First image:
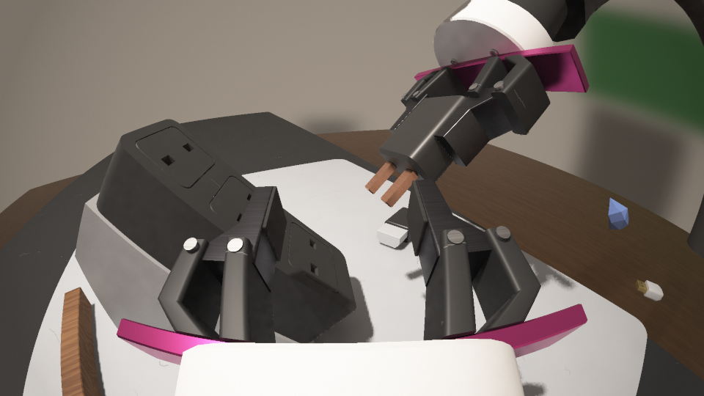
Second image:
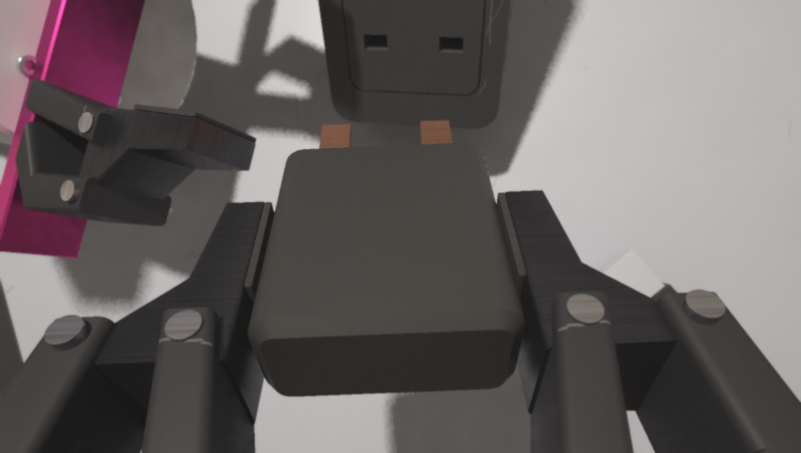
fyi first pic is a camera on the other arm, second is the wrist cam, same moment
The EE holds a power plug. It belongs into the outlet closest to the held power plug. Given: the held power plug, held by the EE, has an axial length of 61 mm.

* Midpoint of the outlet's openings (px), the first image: (313, 255)
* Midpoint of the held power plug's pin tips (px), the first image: (376, 196)
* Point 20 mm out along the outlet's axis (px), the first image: (339, 230)
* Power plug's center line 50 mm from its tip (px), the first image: (440, 122)
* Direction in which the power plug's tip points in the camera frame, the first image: [-0.66, 0.75, 0.02]
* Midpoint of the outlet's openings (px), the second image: (413, 43)
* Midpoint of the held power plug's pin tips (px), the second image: (385, 129)
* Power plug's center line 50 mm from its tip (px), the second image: (387, 303)
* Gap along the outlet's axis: 45.1 mm
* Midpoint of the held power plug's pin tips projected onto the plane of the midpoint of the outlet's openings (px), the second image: (413, 44)
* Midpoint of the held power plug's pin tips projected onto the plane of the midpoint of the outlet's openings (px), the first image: (313, 256)

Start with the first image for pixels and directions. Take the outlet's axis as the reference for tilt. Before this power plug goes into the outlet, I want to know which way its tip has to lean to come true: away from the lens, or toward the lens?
Away from the lens

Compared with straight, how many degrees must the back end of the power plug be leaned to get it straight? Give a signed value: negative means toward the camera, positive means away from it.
-9°

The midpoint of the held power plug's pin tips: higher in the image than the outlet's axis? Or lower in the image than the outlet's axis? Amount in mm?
Lower, 0.2 mm
